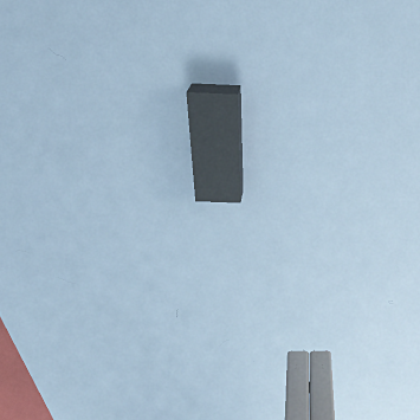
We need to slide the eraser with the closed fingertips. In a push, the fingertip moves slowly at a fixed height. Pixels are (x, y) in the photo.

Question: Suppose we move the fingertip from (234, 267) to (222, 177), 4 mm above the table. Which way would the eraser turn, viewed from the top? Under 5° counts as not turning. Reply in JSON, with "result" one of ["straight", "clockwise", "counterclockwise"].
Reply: {"result": "straight"}
